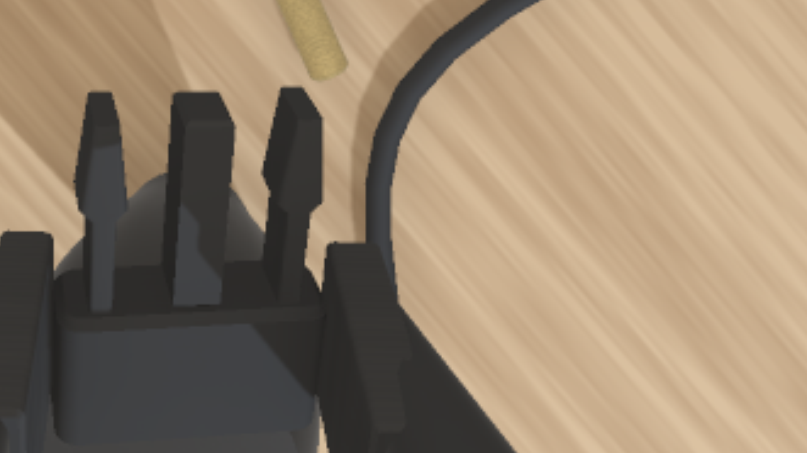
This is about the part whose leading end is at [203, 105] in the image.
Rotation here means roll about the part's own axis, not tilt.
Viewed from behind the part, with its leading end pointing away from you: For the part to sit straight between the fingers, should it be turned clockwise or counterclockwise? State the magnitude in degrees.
Counterclockwise, 9°

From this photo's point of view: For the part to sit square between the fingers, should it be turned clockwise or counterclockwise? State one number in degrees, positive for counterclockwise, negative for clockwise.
-9
